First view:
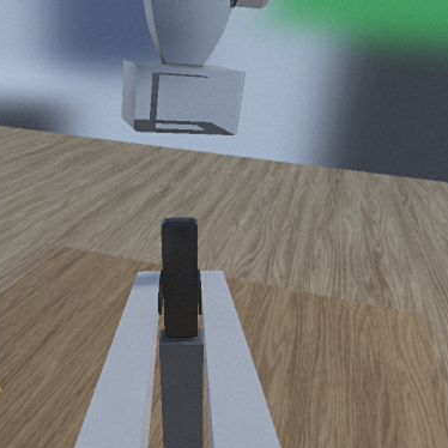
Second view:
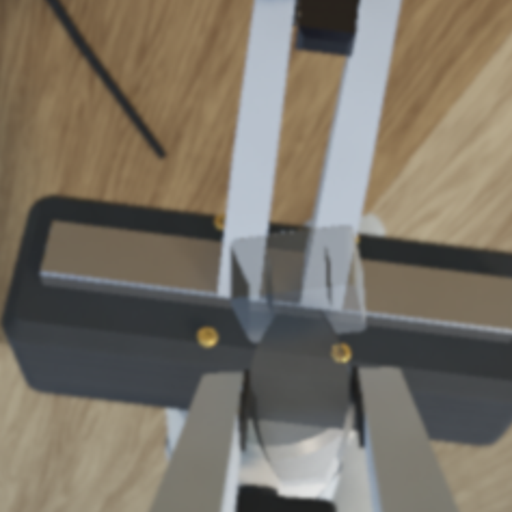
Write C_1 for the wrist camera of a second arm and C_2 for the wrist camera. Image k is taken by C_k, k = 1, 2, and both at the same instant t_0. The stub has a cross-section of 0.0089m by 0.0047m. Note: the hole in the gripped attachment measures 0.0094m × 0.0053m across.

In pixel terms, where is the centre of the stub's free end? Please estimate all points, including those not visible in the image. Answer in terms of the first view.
[179, 219]
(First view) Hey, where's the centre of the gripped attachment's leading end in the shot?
[176, 126]
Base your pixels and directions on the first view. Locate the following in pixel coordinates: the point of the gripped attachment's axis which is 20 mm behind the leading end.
[187, 4]
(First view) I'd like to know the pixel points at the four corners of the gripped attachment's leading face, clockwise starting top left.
[120, 118], [211, 121], [238, 135], [135, 132]
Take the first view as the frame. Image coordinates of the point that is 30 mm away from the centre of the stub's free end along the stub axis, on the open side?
[176, 88]
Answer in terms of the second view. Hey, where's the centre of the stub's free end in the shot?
[324, 47]
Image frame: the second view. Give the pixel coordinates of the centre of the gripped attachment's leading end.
[298, 256]
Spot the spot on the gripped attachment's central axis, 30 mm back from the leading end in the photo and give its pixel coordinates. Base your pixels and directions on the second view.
[302, 432]
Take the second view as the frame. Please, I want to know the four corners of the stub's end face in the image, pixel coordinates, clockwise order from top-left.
[303, 37], [348, 43], [345, 56], [301, 50]
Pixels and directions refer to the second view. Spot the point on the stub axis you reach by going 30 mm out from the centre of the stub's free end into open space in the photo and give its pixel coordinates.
[307, 213]
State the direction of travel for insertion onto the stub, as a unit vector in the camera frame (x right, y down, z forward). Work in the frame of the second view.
[0.10, -0.92, 0.39]
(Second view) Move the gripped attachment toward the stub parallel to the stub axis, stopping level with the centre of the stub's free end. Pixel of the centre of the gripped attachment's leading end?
[311, 131]
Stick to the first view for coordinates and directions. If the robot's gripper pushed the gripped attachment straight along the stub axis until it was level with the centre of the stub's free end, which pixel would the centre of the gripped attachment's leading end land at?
[179, 249]
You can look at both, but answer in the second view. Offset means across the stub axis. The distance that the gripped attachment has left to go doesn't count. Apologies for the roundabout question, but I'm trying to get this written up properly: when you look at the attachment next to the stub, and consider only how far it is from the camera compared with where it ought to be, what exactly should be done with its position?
Move it closer to the camera
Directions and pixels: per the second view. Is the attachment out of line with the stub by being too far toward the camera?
No
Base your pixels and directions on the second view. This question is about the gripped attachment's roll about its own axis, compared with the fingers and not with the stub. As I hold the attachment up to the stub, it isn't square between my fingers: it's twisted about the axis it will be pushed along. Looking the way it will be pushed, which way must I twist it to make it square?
Clockwise
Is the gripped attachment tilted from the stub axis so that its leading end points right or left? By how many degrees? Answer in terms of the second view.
Left, 6°
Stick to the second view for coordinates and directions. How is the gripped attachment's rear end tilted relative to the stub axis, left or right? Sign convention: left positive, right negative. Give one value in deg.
-6
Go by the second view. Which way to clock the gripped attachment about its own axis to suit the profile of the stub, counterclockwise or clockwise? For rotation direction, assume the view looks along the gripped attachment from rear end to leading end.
Clockwise
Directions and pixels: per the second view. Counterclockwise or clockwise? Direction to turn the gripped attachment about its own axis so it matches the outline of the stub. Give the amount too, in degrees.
Clockwise, 16°
